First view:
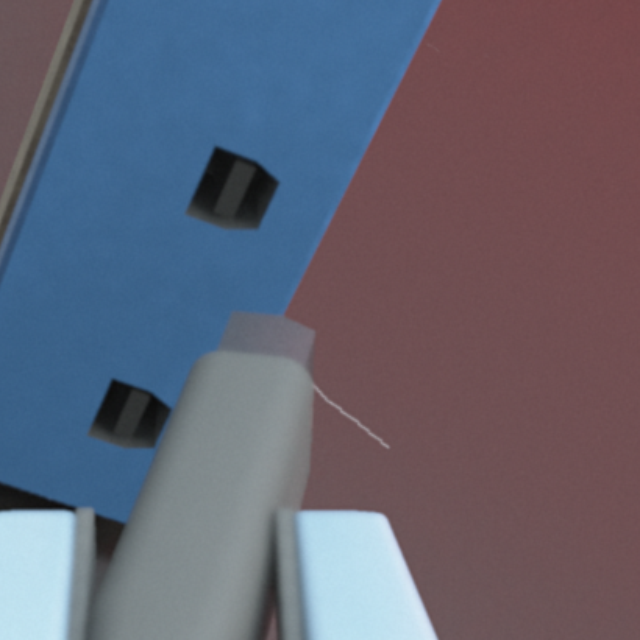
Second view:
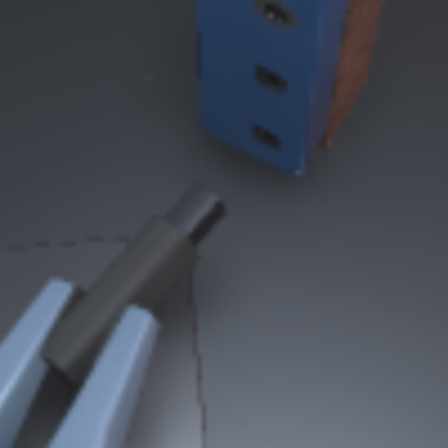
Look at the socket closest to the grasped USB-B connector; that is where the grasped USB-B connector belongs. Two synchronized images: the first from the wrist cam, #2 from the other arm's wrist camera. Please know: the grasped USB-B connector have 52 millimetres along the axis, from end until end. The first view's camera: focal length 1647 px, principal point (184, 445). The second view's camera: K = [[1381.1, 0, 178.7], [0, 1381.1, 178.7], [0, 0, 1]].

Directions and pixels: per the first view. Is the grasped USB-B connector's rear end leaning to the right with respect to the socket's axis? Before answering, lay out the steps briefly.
Tip at (272, 354)
30 mm back along its center line: (210, 543)
If it were straight, that would be at (277, 570)
The difference has a component of 67.2 px to the left
At about 13.79 px/mm, that's 67.2 / 13.79 = 4.9 mm
Its rear end leans asin(4.9 / 30) = 9° that way, so its tip points to the right
Answer: no
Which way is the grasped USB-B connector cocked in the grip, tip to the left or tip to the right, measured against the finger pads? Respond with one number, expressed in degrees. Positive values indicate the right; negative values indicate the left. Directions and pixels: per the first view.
11
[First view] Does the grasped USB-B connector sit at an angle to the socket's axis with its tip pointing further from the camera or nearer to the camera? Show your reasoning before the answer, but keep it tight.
If it were straight, the grasped USB-B connector would be seen about 32° from end-on
It's seen about 29° from end-on
Its rear end leans 32 - 29 = 3° nearer to the camera, so its tip points further from the camera
Answer: further
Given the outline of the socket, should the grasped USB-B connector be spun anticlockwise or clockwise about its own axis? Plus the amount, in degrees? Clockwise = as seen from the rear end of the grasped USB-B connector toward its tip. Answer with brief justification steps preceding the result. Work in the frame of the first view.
Across its tip, its midline runs from (231, 350) to (314, 358)
Matched to the socket, that would run from (235, 337) to (310, 371)
So it's rolled about 22° anticlockwise
Answer: 22 degrees clockwise
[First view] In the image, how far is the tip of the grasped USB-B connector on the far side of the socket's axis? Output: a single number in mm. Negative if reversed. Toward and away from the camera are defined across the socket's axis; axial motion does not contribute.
-0.8
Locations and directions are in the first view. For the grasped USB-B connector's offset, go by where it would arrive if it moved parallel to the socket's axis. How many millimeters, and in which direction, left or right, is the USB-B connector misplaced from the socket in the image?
3.6 mm, right
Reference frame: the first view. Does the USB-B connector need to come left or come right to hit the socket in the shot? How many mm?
Left, 3.6 mm
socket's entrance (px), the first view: (234, 193)
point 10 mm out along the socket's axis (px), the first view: (233, 237)
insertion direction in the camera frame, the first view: [0.03, -0.57, 0.82]
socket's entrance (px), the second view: (270, 80)
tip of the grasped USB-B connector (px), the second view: (212, 198)
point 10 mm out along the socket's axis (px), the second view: (250, 113)
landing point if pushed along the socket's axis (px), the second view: (282, 81)
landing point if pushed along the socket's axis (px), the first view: (269, 186)
